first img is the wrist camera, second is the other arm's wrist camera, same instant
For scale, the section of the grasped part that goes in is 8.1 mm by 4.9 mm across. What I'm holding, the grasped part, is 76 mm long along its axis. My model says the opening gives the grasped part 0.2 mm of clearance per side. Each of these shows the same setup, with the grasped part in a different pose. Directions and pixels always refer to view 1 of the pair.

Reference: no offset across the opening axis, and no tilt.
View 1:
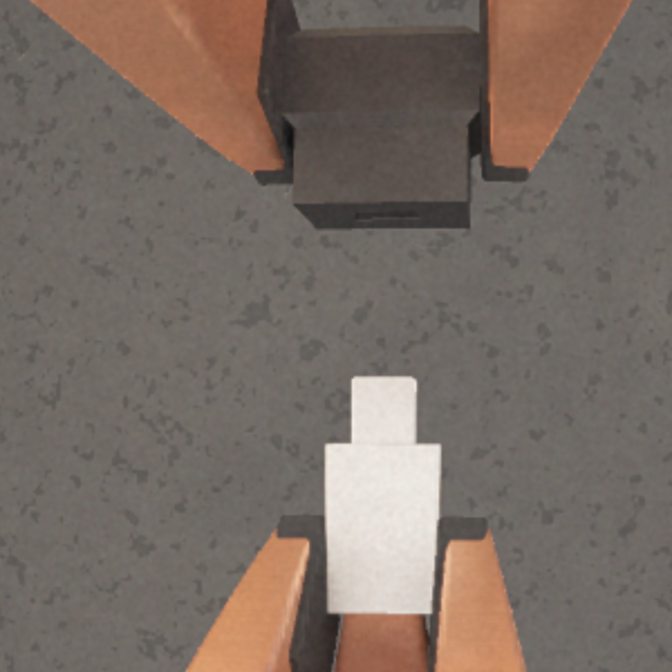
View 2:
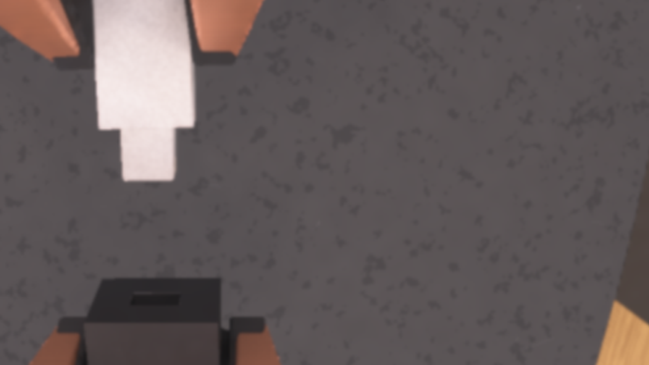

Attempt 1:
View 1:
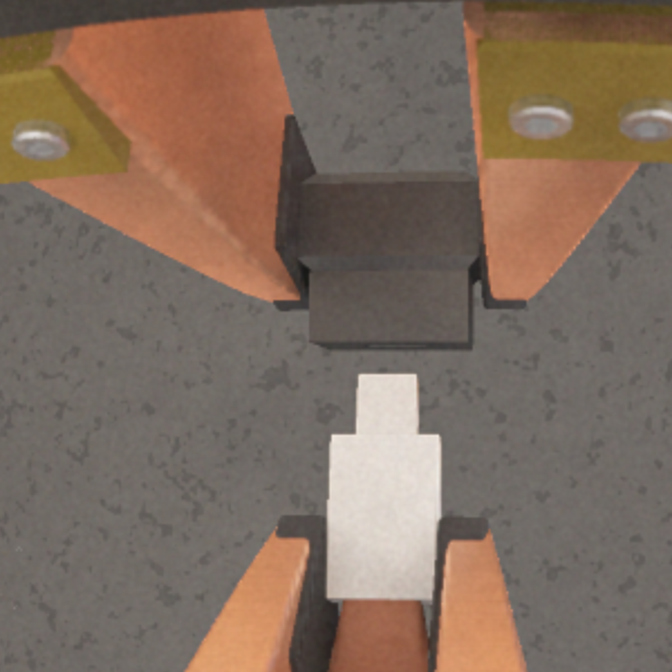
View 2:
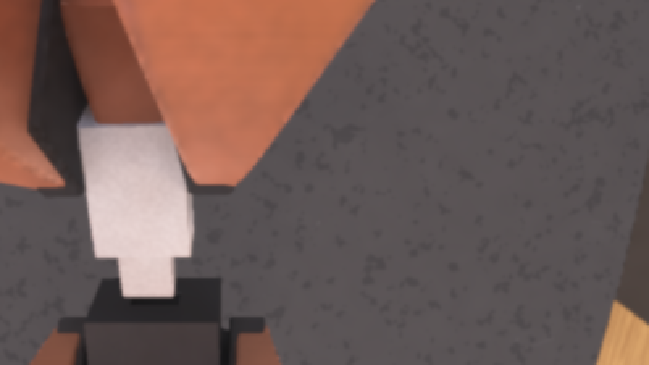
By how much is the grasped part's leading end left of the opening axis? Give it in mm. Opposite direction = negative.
1
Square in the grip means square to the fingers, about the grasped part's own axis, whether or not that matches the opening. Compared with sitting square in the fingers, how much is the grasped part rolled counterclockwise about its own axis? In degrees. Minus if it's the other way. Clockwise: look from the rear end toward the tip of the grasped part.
0
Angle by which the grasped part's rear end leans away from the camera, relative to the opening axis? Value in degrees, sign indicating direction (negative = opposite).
-15
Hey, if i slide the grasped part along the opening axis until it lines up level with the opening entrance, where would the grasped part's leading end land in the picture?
(389, 342)
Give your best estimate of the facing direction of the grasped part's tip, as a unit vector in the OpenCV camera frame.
[0.01, -0.99, 0.14]
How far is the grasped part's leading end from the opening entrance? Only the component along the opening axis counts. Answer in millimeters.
5 mm

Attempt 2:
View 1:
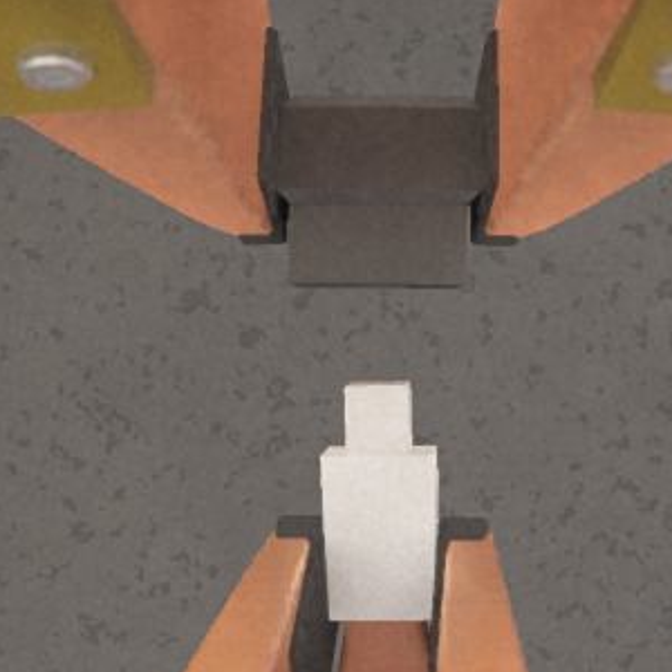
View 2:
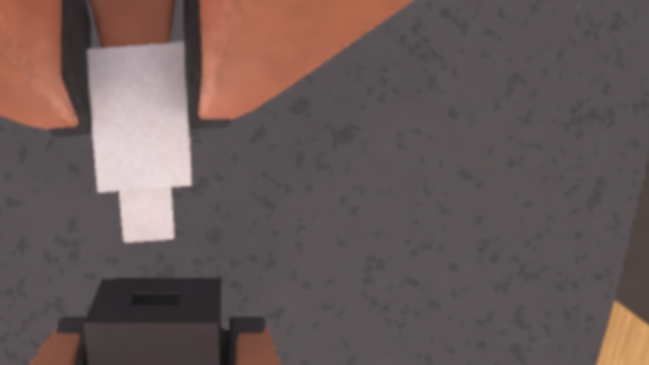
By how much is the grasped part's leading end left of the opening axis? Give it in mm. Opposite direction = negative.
0
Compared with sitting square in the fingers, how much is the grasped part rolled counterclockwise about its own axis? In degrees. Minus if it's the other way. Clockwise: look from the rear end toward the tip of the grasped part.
0
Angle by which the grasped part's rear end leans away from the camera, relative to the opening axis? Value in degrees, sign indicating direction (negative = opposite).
3
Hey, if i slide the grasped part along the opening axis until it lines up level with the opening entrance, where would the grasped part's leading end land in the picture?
(378, 285)
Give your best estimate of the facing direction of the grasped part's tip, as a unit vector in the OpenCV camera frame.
[-0.01, -0.96, -0.26]
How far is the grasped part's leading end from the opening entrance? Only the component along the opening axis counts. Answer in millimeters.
13 mm

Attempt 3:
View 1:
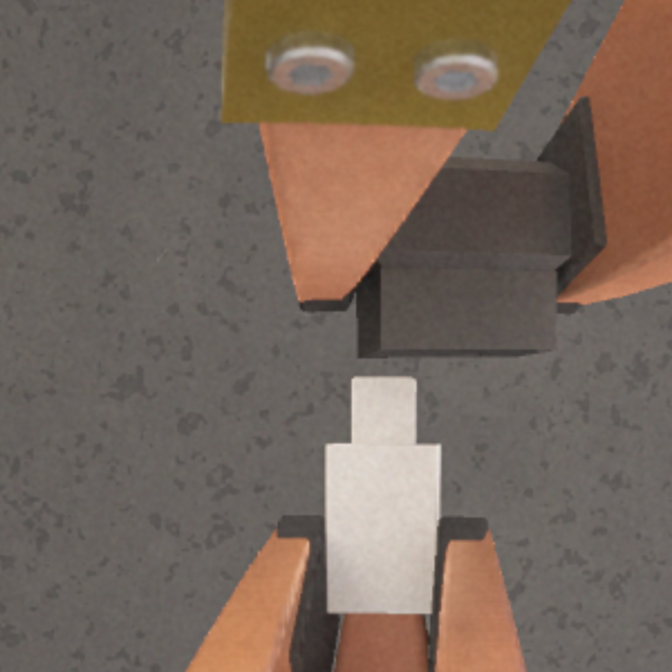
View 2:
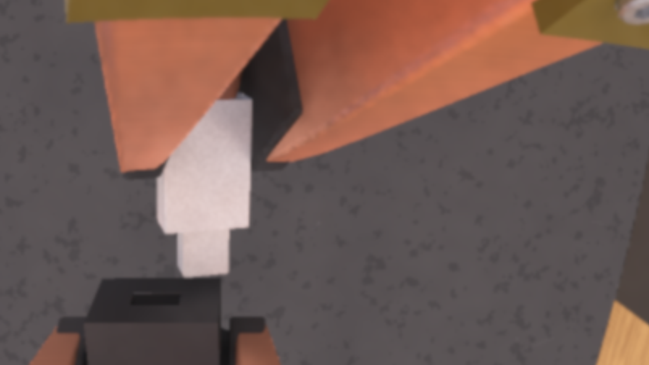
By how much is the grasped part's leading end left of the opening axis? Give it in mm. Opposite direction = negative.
9
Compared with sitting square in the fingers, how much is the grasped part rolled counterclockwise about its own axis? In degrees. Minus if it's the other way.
0
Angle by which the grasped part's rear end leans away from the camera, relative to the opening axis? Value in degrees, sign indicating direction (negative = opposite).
0
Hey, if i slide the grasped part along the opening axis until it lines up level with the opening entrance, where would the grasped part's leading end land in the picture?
(384, 356)
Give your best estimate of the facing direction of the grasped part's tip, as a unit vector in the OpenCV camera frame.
[0.01, -0.99, -0.12]
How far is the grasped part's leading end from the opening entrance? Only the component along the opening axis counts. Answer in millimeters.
3 mm

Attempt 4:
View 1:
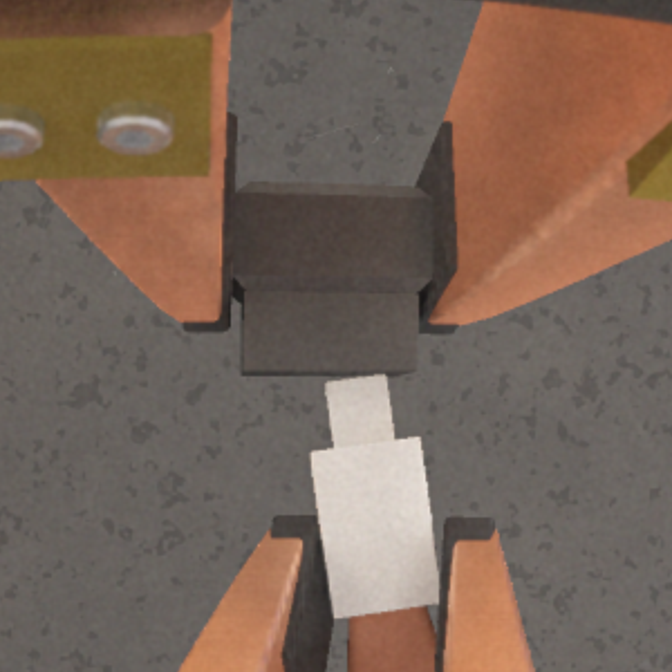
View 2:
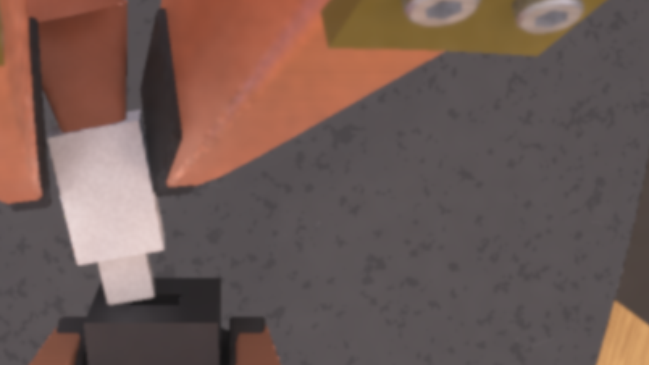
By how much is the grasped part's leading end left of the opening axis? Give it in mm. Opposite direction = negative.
-4
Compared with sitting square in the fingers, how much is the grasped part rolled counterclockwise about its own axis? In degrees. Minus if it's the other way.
-9
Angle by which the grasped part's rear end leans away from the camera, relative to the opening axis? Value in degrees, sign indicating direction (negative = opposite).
-3
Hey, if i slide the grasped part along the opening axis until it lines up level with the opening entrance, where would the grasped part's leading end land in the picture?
(355, 373)
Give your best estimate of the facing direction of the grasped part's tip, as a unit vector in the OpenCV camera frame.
[-0.13, -0.99, -0.09]
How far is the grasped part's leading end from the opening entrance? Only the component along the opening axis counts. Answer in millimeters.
1 mm

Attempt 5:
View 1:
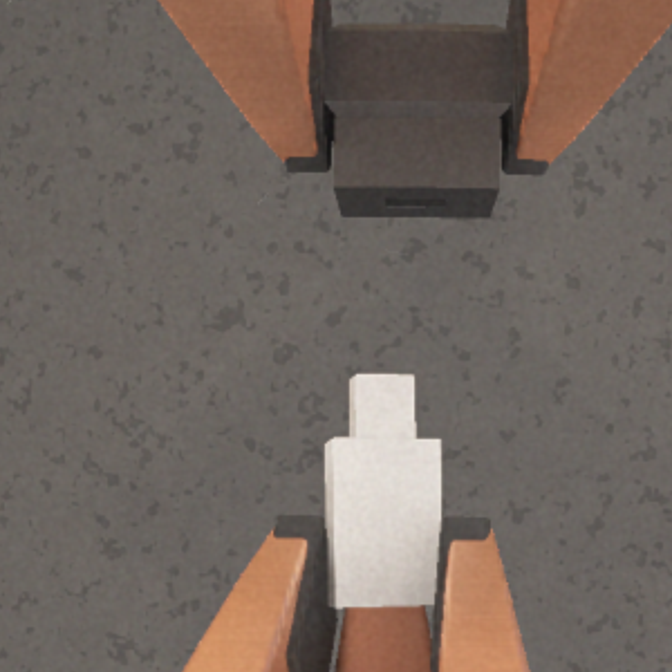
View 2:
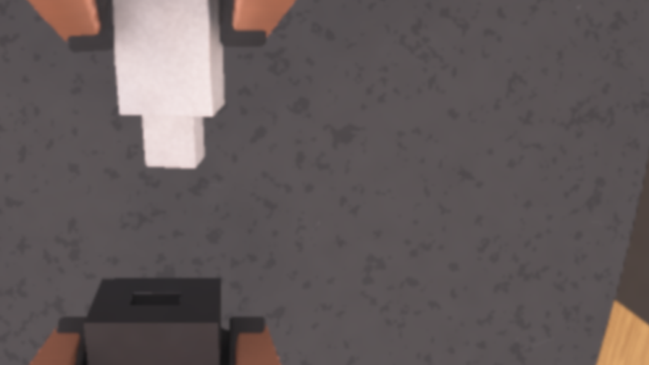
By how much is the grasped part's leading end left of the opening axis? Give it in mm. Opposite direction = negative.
5
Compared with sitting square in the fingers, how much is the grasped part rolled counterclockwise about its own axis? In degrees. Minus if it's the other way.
-18
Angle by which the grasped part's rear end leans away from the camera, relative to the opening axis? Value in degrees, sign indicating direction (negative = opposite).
-6
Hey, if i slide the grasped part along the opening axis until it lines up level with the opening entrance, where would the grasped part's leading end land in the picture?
(383, 198)
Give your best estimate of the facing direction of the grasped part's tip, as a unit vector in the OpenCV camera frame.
[-0.02, -1.00, 0.01]
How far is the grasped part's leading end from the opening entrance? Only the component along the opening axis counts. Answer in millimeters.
25 mm
